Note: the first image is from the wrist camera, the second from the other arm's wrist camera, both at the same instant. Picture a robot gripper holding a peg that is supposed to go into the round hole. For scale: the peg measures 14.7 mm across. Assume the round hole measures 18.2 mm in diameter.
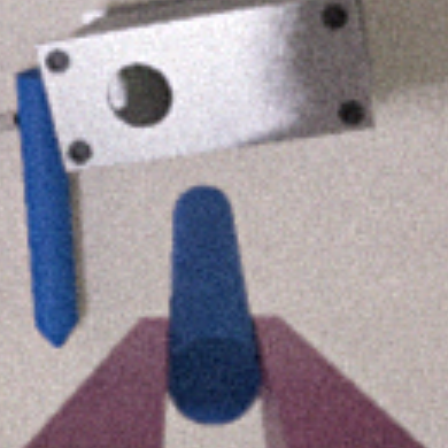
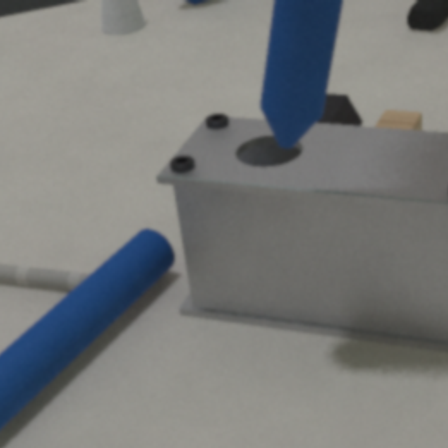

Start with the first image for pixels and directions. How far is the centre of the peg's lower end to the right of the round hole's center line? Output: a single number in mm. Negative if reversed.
19.4
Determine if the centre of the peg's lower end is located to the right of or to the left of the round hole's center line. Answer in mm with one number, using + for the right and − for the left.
19.4
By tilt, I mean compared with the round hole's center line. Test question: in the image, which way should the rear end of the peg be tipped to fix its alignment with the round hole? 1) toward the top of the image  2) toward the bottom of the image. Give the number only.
2
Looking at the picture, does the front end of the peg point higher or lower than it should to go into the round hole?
lower
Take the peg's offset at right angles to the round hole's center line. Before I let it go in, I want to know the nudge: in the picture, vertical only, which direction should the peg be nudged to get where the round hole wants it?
Up
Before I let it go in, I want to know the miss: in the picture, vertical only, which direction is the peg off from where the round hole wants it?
Down
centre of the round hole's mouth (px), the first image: [140, 95]
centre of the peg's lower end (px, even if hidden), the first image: [202, 203]
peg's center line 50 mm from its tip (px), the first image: [207, 275]
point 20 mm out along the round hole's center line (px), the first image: [121, 118]
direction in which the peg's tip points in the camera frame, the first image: [-0.05, -0.15, 0.99]
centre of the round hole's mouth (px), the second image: [269, 150]
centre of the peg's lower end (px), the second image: [285, 144]
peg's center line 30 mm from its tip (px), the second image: [306, 16]
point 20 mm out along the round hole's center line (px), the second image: [262, 78]
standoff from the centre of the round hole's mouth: 16.0 mm
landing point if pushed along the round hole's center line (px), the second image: [290, 204]
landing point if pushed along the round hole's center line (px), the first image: [212, 180]
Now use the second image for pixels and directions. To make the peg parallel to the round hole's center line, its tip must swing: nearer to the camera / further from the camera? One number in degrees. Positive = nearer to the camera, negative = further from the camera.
1
